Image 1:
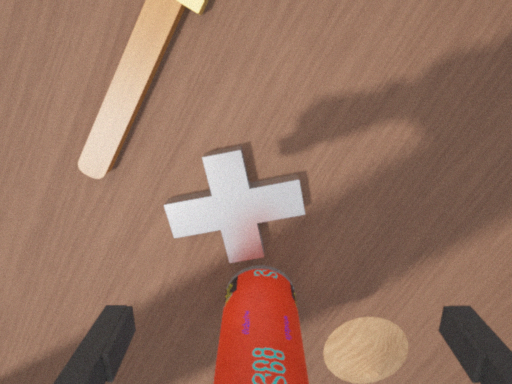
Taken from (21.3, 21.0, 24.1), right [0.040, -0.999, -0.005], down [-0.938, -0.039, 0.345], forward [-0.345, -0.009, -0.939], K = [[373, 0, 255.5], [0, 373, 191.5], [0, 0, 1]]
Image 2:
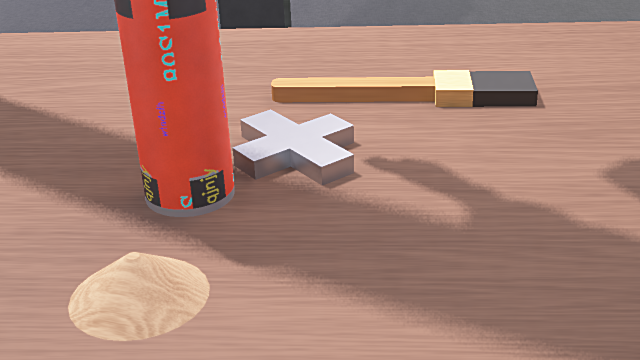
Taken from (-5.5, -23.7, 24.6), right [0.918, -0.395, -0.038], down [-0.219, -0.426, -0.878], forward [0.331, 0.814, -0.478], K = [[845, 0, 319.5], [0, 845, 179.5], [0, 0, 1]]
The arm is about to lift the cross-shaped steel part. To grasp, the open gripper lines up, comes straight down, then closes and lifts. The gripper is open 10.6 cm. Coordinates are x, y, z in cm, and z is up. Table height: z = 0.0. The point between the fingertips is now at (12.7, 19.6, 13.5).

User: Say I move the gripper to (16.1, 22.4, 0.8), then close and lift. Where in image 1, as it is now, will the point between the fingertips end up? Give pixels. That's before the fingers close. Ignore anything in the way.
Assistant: (233, 140)

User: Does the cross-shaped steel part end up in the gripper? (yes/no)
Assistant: no

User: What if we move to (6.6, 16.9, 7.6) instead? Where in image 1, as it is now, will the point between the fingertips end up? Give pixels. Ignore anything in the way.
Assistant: (321, 339)

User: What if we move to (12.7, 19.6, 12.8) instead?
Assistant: (285, 305)
